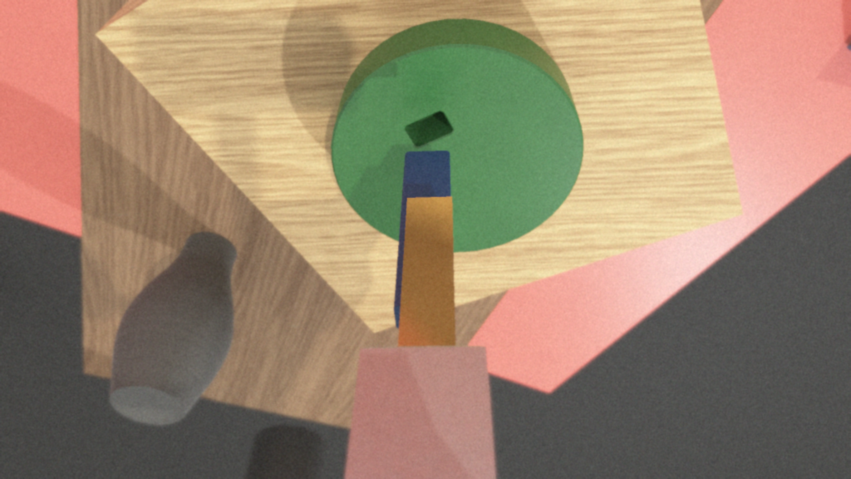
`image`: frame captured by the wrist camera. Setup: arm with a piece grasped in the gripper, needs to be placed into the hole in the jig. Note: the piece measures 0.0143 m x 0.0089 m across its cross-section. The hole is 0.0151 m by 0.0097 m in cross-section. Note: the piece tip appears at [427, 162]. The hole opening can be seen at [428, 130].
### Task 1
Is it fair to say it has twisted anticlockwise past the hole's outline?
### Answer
No
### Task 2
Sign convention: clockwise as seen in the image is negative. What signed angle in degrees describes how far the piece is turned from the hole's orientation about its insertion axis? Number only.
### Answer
-25
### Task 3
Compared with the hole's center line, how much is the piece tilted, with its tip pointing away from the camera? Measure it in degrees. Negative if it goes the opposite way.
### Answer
0
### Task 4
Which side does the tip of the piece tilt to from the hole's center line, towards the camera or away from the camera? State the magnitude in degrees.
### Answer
0°
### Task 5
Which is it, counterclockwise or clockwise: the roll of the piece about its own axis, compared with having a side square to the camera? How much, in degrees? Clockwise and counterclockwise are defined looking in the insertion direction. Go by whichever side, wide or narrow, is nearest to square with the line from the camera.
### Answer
counterclockwise, 4°
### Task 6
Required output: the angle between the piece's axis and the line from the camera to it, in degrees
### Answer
36°
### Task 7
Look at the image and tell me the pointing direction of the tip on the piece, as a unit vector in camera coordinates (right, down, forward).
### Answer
[0.02, -0.69, 0.73]
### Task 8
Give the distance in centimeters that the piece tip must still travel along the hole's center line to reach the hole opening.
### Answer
1.95 cm
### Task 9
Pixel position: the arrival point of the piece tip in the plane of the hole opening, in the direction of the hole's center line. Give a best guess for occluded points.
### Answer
[428, 129]
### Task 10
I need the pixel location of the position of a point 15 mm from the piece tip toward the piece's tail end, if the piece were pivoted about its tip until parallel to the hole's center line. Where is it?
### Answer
[427, 191]
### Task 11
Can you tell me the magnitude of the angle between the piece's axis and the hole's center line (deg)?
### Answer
0°
